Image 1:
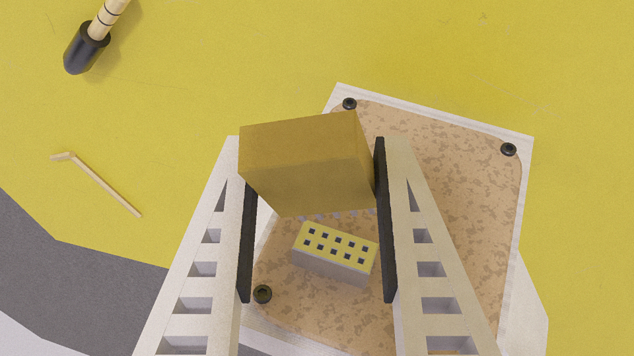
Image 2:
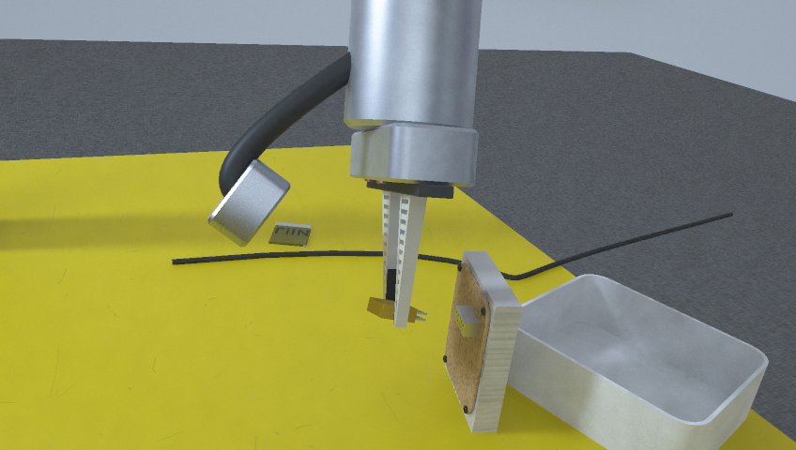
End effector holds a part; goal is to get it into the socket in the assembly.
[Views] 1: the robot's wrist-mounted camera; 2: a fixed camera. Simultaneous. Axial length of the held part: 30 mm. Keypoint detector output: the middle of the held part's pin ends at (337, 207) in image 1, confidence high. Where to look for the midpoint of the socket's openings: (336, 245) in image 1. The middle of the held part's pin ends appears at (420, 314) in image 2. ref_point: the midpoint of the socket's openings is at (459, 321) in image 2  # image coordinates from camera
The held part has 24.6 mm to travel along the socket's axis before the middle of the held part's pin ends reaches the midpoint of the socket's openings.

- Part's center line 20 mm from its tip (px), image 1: (312, 167)
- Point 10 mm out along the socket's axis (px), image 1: (338, 224)
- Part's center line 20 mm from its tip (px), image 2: (390, 309)
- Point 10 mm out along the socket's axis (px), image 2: (443, 321)
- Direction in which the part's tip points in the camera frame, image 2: [0.85, 0.20, 0.48]
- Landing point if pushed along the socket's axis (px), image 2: (460, 313)
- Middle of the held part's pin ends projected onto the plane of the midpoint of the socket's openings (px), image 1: (330, 262)

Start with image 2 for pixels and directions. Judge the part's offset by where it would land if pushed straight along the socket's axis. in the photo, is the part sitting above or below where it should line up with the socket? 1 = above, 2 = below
1

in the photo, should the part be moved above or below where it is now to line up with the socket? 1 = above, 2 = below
2

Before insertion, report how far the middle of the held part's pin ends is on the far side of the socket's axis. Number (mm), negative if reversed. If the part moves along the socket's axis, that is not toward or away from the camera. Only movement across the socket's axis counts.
-2.5

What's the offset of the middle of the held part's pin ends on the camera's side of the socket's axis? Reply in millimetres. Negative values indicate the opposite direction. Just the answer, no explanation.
2.5

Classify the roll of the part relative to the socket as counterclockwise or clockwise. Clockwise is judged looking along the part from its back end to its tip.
Counterclockwise

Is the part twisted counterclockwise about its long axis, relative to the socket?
Yes

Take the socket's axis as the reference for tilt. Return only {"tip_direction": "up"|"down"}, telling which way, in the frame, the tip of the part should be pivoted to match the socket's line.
{"tip_direction": "up"}

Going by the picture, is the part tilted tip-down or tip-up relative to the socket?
tip-down

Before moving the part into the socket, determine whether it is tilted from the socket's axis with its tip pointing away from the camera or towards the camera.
Away

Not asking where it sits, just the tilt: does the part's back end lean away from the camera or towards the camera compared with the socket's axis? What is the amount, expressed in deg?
19° towards

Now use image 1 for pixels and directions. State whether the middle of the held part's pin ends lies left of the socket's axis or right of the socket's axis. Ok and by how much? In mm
0.8 mm left
